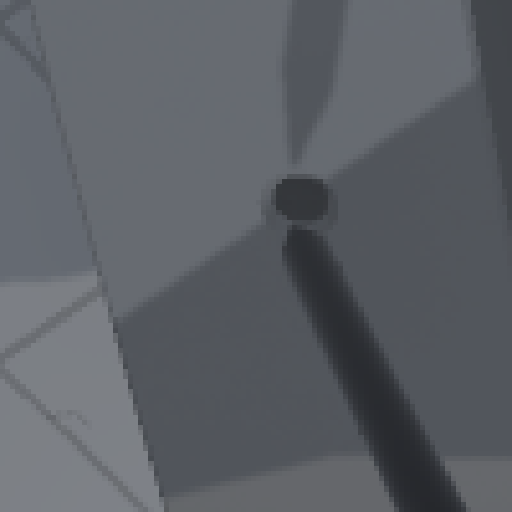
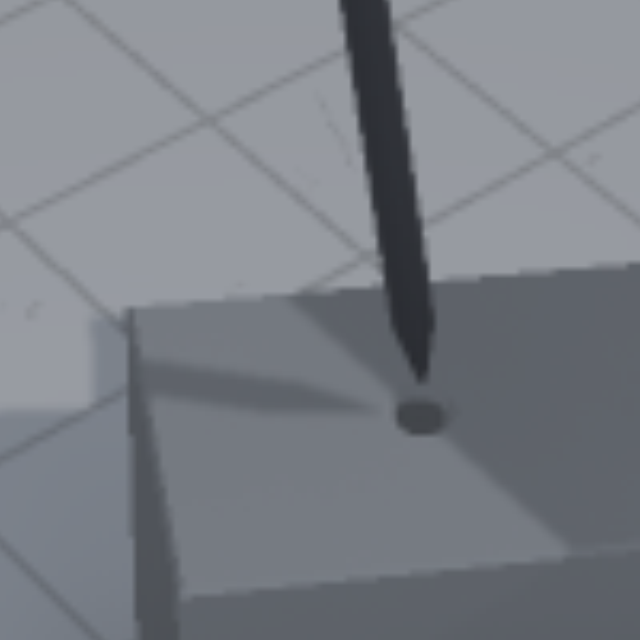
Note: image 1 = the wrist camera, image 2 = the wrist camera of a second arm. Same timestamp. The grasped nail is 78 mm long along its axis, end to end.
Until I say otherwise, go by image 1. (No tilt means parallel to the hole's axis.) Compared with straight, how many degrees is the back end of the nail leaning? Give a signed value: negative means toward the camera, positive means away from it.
-16°
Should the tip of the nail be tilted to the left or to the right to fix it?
The tip should be tilted to the right.
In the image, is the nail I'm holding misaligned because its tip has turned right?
No
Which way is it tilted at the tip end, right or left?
left
